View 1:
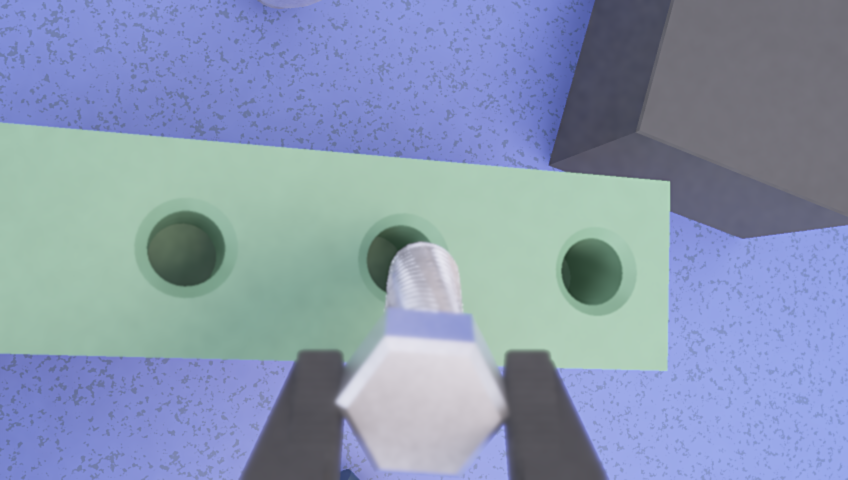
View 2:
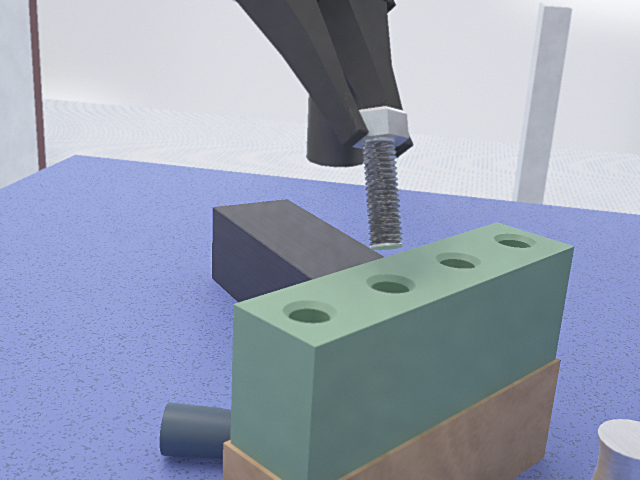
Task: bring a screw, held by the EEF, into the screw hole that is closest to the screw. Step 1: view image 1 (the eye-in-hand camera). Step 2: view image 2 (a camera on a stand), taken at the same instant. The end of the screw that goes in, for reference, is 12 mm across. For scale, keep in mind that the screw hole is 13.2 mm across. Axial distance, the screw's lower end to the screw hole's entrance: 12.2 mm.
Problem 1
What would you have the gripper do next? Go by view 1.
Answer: Swing the screw's tail end 20° toward the top of the picture and 20° further from the camera, pivoting on its tip. Shift the screw 3.0 mm toward the top of the picture. Then guide it straight in.
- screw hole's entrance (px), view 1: (404, 260)
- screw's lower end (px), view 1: (423, 274)
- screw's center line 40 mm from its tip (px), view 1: (423, 385)
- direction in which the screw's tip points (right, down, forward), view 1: [0.00, -0.32, 0.95]
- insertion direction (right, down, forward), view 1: [-0.28, 0.08, 0.96]
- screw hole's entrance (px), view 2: (390, 283)
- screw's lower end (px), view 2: (386, 248)
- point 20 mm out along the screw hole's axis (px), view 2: (395, 228)
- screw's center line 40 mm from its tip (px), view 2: (377, 134)
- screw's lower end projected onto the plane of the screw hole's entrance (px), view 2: (383, 281)
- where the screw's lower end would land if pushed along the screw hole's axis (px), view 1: (405, 276)
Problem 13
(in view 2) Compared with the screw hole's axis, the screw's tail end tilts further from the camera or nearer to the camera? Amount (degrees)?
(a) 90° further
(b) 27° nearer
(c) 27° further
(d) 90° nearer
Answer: c
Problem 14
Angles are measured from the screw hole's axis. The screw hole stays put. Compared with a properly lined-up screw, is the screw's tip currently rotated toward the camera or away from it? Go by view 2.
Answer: The tip is rotated 27° toward the camera.
